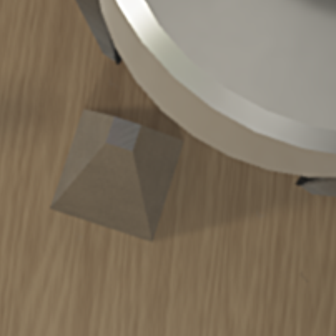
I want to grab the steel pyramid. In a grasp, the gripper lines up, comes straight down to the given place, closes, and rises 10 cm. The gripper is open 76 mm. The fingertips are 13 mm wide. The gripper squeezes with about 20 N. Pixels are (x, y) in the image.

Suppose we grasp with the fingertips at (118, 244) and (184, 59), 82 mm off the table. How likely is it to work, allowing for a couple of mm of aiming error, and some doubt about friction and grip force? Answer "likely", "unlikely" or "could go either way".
could go either way
